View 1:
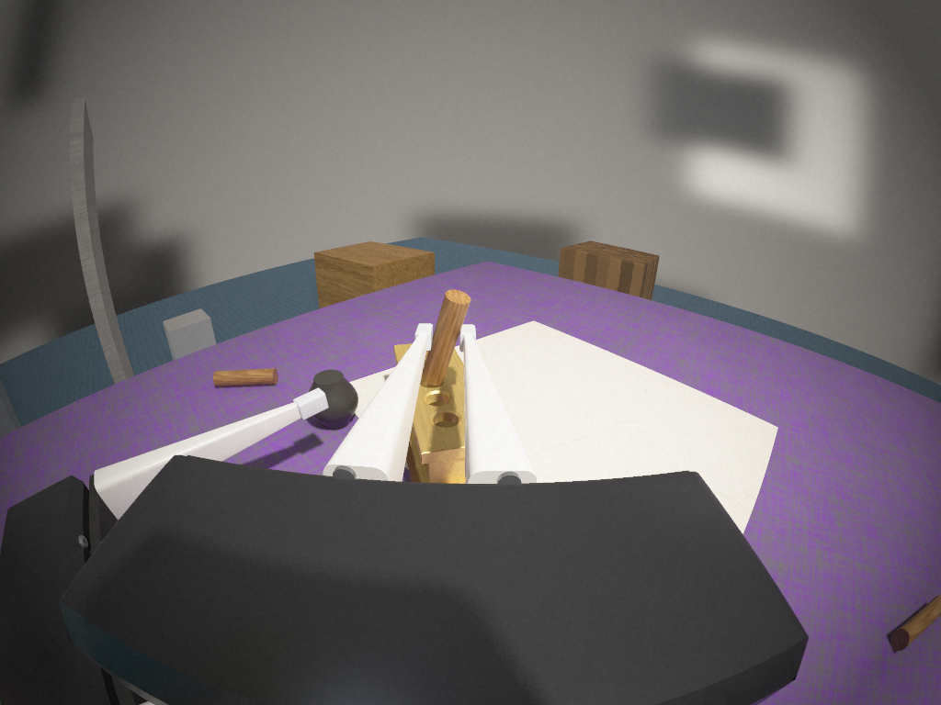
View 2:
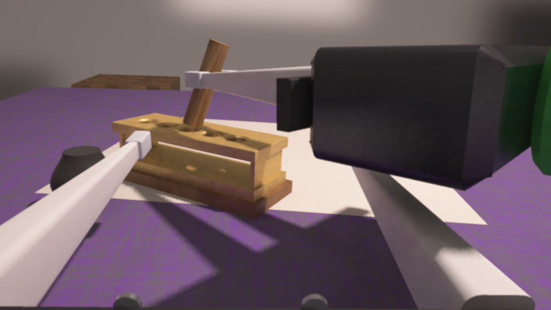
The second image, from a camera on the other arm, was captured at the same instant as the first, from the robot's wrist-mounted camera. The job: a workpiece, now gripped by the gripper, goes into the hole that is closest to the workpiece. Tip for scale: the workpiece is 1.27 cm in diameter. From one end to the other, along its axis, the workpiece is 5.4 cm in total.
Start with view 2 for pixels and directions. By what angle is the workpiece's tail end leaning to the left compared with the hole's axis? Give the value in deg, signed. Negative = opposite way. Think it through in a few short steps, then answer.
Tip at (192, 124)
50 mm back along its center line: (217, 49)
If it were straight, that would be at (190, 43)
The difference has a component of 26.6 px to the right
At about 1.68 px/mm, that's 26.6 / 1.68 = 15.8 mm
Its tail end leans asin(15.8 / 50) = 18° that way, so its tip points to the left
Answer: -18
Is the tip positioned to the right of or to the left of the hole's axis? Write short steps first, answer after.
Tip at (192, 124), hole at (189, 129)
Gap along the axis ≈ 3.4 mm
Pushed straight in, it lands at (192, 129)
Its miss has a component of 2.9 px to the right
Scale that way ≈ 1.59 px/mm
Offset = 2.9 / 1.59 = 1.8 mm
Answer: Right
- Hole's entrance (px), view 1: (431, 380)
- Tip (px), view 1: (432, 377)
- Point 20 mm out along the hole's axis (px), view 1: (431, 349)
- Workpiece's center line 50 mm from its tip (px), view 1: (455, 303)
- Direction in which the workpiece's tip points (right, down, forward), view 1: [-0.29, 0.76, 0.58]
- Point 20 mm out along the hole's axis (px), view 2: (188, 98)
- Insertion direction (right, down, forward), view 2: [-0.05, 0.95, 0.30]
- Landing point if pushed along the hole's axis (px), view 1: (432, 382)
